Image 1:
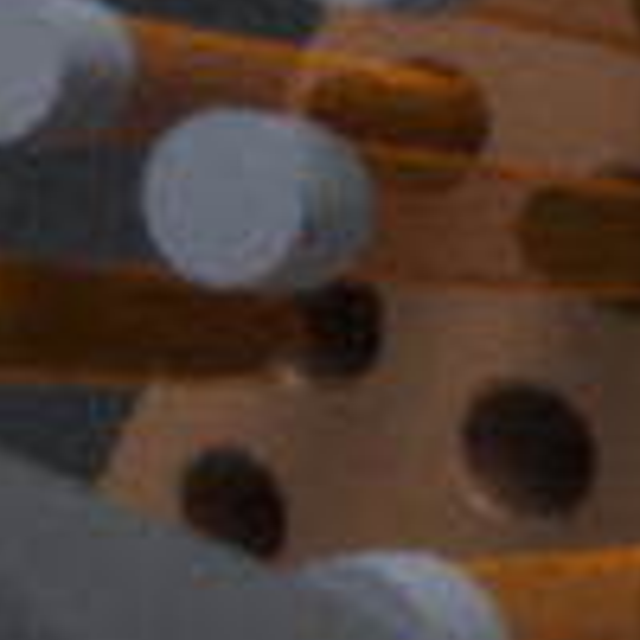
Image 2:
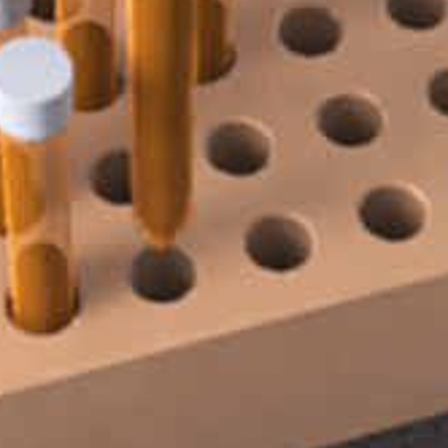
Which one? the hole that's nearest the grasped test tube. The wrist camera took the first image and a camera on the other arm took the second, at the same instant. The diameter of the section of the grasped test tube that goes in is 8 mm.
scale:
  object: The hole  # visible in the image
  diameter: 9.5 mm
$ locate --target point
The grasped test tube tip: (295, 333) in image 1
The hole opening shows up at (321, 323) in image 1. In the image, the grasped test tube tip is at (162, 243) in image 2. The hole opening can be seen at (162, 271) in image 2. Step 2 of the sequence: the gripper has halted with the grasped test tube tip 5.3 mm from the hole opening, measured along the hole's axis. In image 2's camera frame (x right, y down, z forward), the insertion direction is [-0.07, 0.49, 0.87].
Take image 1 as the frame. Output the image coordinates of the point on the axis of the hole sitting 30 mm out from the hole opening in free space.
(89, 313)
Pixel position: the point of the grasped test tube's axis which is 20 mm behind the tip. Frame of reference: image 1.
(144, 324)
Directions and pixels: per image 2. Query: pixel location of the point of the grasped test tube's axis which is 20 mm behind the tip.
(162, 156)
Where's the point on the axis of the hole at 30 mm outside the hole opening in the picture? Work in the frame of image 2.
(166, 142)
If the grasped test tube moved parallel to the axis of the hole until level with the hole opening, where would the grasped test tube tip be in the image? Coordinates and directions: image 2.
(162, 265)
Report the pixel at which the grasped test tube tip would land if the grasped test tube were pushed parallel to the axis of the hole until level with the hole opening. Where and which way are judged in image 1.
(332, 334)
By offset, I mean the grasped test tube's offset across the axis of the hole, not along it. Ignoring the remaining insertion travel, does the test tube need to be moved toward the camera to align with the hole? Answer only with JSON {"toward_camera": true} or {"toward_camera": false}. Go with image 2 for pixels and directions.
{"toward_camera": true}
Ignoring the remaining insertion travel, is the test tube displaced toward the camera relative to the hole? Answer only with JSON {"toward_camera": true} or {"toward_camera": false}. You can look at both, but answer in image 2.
{"toward_camera": false}
